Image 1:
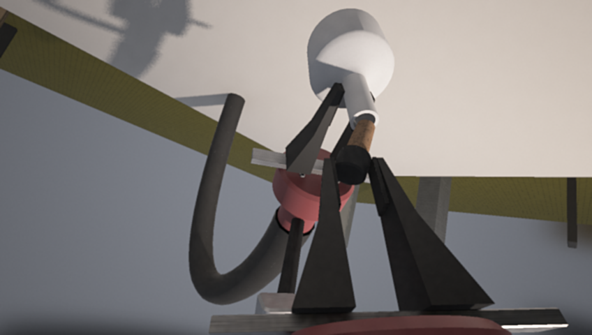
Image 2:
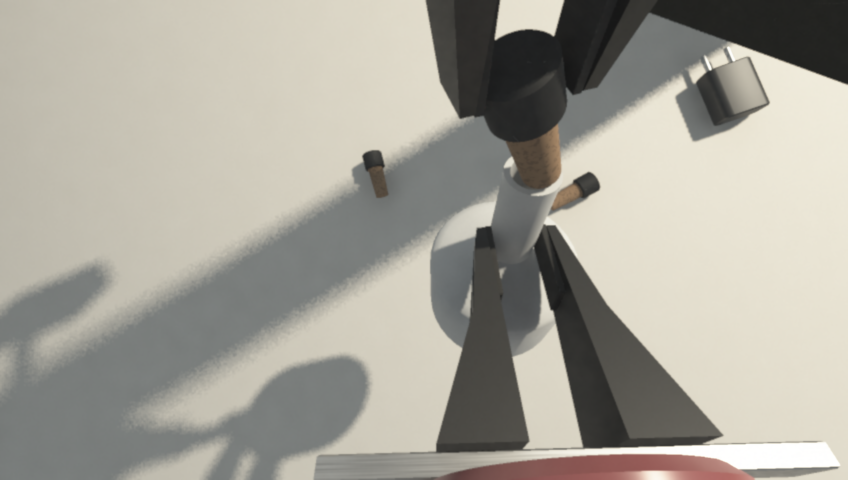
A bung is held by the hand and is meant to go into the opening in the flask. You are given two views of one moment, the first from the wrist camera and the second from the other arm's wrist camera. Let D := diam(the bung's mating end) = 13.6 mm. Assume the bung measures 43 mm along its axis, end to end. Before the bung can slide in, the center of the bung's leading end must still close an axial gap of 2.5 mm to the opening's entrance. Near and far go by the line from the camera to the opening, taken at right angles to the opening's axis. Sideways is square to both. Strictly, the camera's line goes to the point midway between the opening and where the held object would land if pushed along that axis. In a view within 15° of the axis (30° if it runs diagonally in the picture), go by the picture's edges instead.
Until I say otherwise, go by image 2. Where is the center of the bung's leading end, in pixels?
(540, 171)
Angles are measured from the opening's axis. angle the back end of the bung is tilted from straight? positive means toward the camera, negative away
+16°
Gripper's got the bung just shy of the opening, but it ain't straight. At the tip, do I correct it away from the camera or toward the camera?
Toward
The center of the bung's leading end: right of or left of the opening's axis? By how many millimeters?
Right, 2 mm
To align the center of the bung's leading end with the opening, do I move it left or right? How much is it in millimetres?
Left, 2 mm
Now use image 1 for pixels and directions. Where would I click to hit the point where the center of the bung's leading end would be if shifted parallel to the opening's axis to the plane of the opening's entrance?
(365, 124)
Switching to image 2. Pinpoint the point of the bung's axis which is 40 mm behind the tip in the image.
(515, 70)
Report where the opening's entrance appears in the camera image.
(533, 172)
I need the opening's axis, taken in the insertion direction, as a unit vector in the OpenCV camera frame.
[0.02, 0.52, 0.85]
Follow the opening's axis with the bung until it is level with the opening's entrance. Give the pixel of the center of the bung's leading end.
(538, 177)
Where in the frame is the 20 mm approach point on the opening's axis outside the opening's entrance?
(550, 120)
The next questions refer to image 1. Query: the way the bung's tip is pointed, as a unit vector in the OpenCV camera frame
[0.38, -0.72, 0.58]
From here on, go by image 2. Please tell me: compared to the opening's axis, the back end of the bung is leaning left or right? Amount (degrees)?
Left, 18 degrees
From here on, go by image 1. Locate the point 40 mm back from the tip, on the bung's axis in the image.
(349, 171)
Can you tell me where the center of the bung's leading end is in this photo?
(365, 126)
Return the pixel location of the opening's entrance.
(364, 121)
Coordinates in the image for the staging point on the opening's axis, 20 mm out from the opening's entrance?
(370, 143)
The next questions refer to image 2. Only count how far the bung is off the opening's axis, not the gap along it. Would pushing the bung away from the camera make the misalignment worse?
No
